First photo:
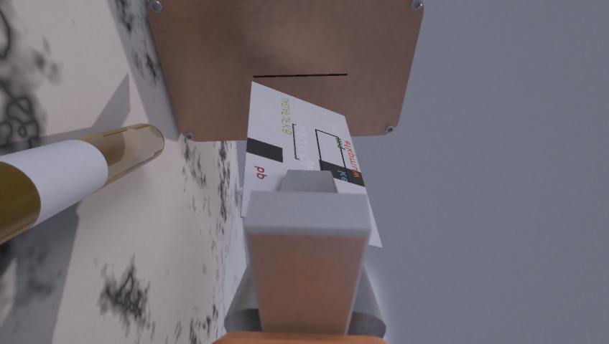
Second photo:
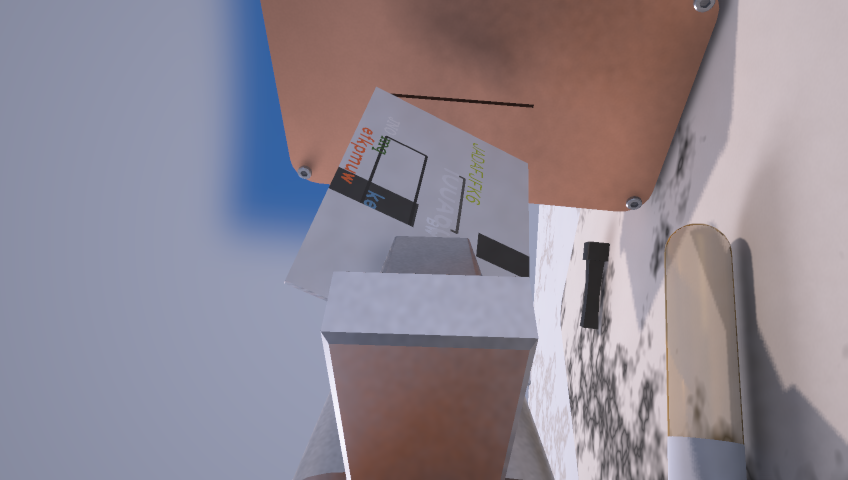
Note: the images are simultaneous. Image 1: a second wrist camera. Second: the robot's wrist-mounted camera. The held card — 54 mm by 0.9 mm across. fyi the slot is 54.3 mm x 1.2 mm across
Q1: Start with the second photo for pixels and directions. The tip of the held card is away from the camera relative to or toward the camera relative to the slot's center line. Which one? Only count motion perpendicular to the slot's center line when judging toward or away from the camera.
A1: toward
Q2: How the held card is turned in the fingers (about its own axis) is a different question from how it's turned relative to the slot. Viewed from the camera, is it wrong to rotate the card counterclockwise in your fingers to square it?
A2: No
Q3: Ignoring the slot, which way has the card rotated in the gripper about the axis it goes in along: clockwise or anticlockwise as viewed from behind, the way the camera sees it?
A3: clockwise
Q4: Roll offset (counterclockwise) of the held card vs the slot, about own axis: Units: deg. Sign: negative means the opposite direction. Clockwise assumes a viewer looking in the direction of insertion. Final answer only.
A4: -25
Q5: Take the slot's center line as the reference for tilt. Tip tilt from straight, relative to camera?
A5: 3° away from the camera.
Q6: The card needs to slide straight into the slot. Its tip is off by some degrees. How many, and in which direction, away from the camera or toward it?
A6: 3 degrees, away from the camera.
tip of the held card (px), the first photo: (300, 100)
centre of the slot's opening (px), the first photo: (300, 75)
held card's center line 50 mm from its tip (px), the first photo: (308, 163)
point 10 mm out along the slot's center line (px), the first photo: (301, 83)
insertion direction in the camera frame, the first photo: [-0.08, -0.65, 0.76]
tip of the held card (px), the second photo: (453, 127)
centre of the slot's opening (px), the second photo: (455, 100)
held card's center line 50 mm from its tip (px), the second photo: (434, 224)
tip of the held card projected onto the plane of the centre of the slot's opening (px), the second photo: (460, 91)
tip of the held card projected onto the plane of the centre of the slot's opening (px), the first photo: (297, 81)
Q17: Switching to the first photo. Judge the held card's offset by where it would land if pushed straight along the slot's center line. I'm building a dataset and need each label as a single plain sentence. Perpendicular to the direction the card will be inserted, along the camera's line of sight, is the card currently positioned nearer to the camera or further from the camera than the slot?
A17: It is positioned further from the camera.
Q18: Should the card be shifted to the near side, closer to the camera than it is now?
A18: Yes
